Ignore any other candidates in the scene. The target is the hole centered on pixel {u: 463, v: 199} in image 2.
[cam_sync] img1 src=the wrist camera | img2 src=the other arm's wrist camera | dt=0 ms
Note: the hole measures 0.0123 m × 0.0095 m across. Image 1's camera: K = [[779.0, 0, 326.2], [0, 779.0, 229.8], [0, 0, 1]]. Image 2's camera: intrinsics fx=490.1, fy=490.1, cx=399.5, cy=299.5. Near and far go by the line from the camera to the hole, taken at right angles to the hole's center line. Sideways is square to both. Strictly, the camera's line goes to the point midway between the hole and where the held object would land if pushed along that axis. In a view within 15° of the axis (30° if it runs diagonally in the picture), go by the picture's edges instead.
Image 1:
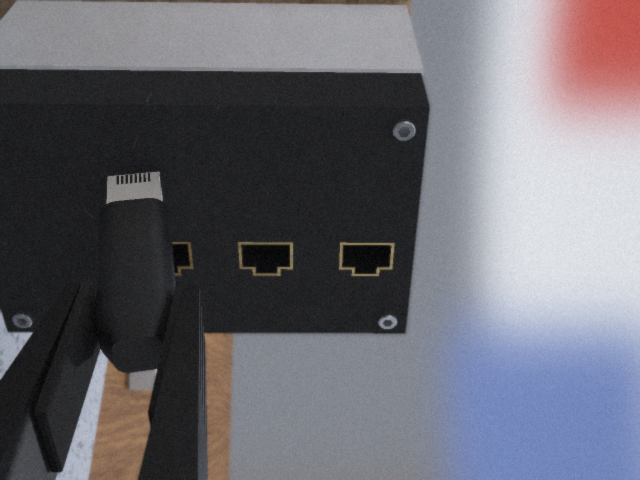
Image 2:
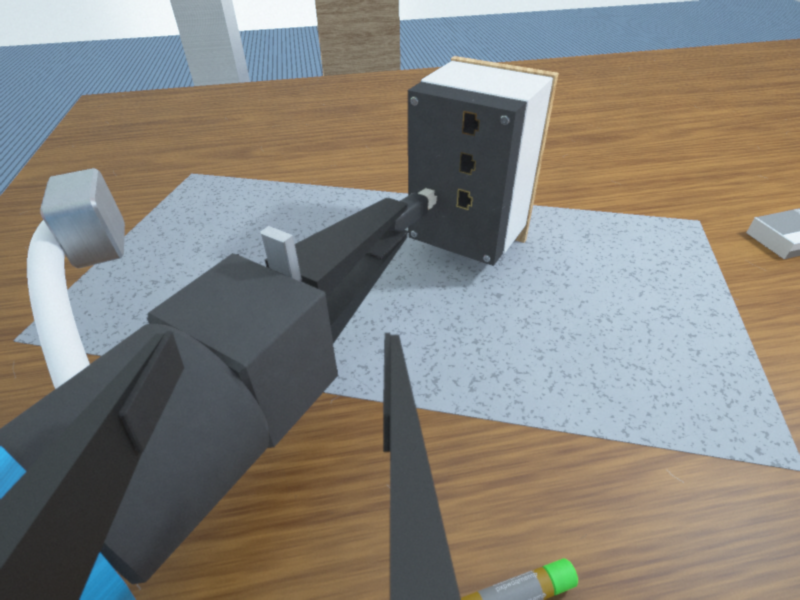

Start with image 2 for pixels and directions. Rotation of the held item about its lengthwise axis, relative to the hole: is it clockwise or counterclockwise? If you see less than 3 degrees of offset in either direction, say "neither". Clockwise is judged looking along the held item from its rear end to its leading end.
neither
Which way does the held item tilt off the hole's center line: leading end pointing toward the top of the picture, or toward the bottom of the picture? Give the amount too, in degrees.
5.2 degrees down
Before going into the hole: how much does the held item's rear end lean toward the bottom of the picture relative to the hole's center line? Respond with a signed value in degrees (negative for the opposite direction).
-5.2
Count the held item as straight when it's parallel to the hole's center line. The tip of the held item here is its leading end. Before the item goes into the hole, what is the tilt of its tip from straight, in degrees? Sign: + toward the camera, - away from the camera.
-9.6°
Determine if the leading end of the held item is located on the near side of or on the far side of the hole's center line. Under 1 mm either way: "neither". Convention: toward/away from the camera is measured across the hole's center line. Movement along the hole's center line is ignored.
far side
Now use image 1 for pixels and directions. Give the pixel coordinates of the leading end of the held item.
(135,185)
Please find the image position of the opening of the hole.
(164,255)
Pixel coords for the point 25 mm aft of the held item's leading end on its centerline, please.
(136,252)
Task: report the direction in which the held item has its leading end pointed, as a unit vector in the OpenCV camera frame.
[-0.20, -0.61, 0.77]
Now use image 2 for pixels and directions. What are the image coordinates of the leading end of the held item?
(429,197)
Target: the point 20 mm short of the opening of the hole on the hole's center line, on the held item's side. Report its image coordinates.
(449,213)
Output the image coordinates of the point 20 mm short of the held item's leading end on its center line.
(415,206)
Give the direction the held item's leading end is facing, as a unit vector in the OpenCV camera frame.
[0.49, -0.44, 0.75]
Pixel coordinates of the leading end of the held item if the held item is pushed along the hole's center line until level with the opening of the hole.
(431,195)
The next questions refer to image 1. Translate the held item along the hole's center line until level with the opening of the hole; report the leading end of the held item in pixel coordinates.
(137,177)
